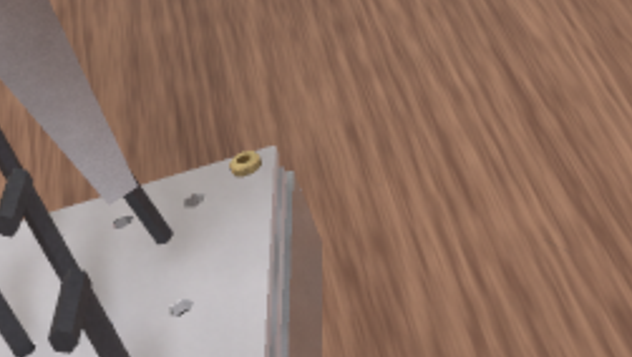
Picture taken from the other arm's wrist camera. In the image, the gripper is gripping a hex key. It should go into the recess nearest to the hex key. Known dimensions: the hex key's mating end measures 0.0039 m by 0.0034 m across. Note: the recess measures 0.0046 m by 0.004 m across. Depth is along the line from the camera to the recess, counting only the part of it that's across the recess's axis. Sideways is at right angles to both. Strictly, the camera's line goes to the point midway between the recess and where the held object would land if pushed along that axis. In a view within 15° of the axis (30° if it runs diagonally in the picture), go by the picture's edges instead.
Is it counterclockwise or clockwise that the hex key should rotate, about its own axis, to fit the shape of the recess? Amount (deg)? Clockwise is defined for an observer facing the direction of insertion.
Hard to tell from this view: somewhere between 48° clockwise and 0°. A closer look or another angle would help.

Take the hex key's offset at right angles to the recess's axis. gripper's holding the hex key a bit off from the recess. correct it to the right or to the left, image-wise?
to the left

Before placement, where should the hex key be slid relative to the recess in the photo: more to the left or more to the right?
It should be slid more to the left.

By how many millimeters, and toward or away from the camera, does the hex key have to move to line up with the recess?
7.7 mm toward the camera.

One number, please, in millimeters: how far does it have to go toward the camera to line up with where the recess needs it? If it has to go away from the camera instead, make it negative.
+7.7 mm

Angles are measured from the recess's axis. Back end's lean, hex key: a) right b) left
b

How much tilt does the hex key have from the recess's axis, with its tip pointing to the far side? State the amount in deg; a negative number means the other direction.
+19

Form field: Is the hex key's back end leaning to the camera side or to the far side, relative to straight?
The back end leans 19° to the camera side.
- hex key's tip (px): (163,236)
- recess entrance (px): (180,307)
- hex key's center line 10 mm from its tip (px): (137,199)
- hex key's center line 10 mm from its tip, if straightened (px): (139,185)
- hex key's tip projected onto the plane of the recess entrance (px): (184,279)
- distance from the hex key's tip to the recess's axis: 8.2 mm
